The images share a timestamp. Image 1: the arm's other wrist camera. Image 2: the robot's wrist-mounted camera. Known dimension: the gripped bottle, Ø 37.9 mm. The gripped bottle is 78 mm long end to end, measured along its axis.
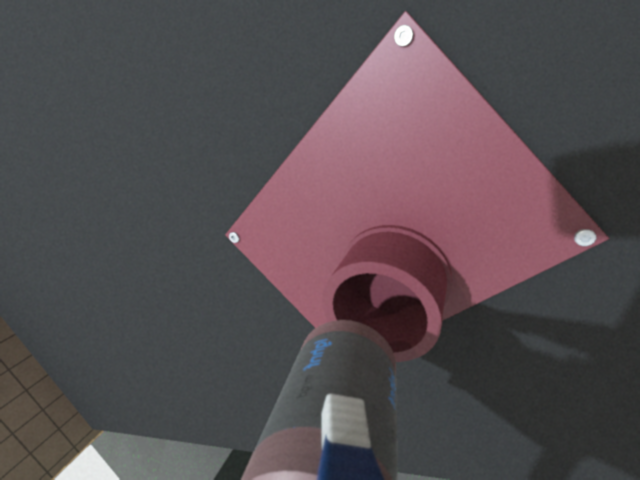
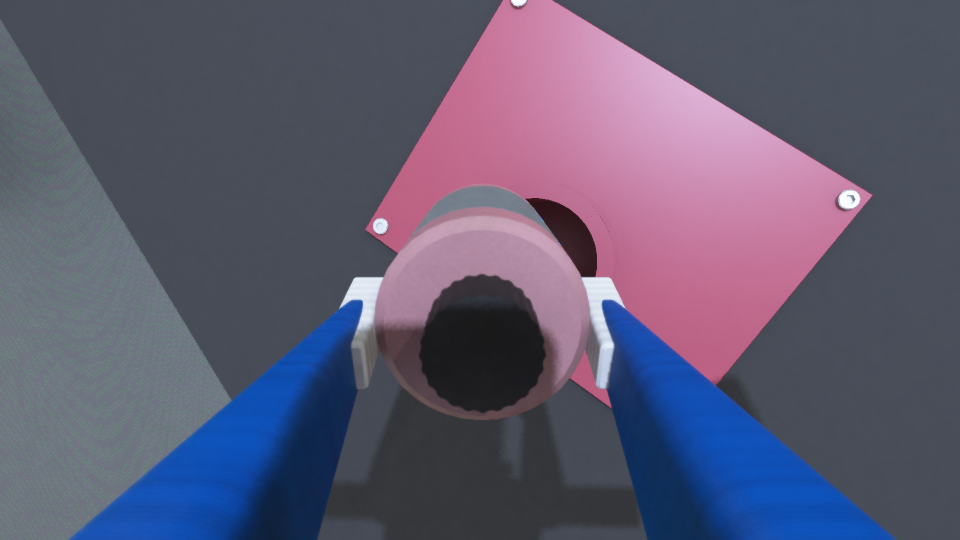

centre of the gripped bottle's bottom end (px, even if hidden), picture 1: (347, 360)
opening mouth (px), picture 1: (377, 314)
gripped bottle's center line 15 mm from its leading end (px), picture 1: (342, 385)
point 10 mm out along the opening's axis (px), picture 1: (371, 330)
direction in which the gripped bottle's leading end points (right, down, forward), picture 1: [0.20, -0.26, 0.95]
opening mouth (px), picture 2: (532, 261)
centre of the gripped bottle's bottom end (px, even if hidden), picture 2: (482, 247)
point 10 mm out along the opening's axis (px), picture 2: (528, 264)
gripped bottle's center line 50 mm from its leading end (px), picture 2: (482, 298)
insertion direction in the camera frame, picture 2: [0.23, -0.09, 0.97]
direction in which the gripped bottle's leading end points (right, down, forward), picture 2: [0.00, -0.25, 0.97]
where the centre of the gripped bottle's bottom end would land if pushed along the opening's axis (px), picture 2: (494, 245)
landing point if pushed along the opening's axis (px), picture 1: (360, 331)
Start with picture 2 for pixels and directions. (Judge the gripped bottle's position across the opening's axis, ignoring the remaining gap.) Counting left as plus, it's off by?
12.5 mm
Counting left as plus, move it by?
-12.5 mm
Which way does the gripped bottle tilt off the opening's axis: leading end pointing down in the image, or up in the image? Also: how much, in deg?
up, 9°
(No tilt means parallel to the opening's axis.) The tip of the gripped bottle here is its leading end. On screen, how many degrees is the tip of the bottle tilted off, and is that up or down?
9°, up
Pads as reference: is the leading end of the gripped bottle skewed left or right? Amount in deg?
0°
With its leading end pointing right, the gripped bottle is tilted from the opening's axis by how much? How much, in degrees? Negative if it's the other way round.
-13
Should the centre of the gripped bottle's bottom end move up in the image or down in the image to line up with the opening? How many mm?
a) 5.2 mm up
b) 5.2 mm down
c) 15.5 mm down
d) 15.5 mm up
b
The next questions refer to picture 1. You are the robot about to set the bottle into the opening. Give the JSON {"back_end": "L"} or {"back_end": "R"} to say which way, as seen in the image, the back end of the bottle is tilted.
{"back_end": "R"}
